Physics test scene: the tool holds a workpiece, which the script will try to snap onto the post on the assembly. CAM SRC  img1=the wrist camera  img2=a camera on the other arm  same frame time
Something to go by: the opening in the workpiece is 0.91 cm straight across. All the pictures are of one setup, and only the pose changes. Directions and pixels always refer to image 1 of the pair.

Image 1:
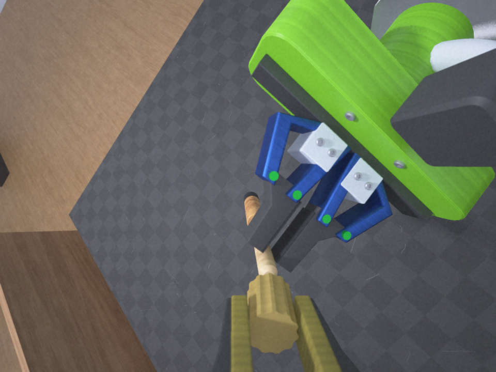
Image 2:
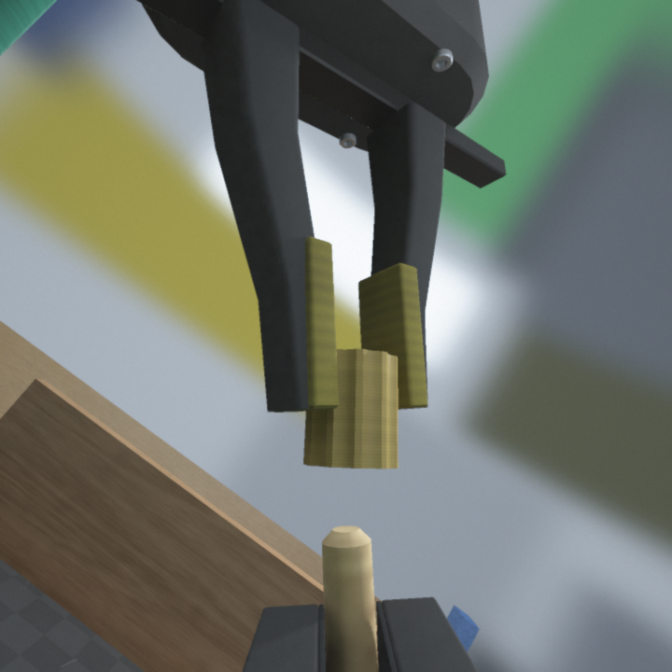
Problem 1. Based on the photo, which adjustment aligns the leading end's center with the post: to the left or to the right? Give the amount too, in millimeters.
1.5 mm right
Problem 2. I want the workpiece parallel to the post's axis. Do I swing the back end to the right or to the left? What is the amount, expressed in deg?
4.6° right
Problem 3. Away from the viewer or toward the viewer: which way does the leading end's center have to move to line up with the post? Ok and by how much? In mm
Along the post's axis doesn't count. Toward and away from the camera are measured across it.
0.6 mm away
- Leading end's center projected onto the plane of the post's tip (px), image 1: (265, 275)
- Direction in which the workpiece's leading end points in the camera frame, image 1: [0.02, -0.27, 0.96]

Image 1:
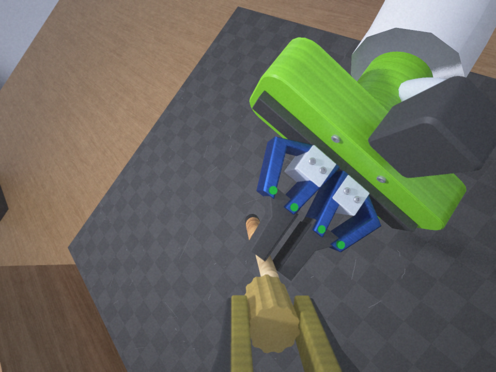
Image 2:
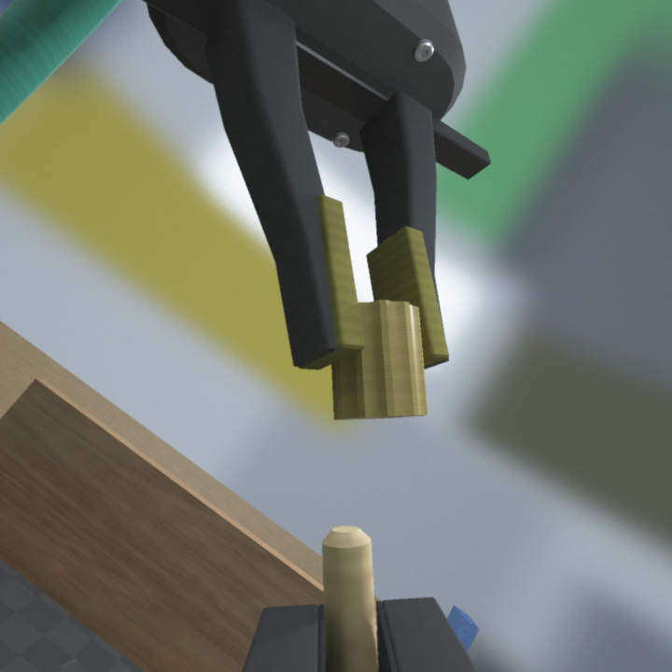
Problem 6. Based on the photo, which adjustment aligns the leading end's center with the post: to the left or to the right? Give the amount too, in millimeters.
4.1 mm right
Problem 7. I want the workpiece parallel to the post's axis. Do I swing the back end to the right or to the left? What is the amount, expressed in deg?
0.1° right
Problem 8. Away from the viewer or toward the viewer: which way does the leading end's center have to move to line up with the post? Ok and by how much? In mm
6.3 mm away
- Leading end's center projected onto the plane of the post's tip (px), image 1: (259, 271)
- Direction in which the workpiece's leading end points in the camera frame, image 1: [-0.07, -0.15, 0.99]

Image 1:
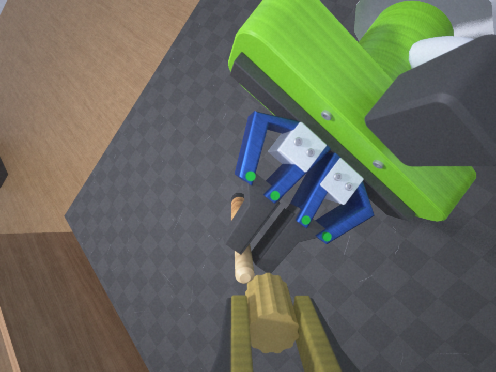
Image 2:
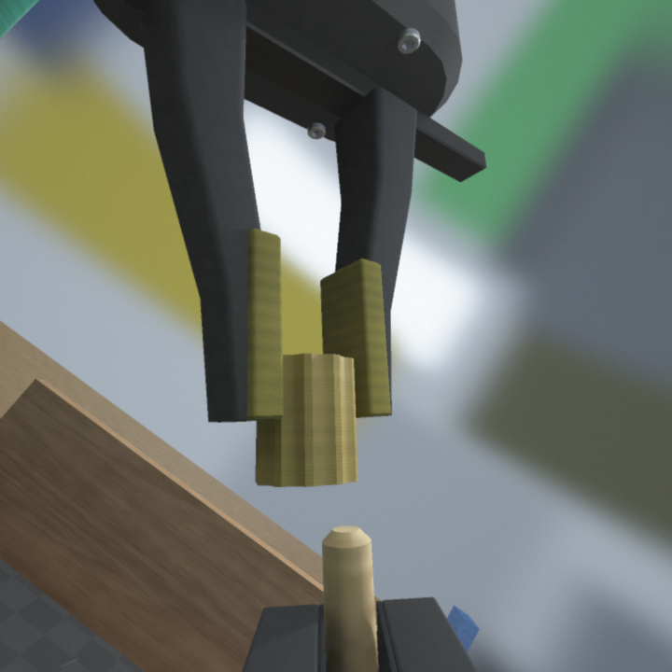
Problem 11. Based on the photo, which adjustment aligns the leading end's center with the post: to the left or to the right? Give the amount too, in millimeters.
8.4 mm left
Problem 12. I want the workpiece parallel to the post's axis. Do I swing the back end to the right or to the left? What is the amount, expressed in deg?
1.6° right
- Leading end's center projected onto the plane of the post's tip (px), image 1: (263, 277)
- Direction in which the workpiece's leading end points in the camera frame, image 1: [-0.03, -0.28, 0.96]
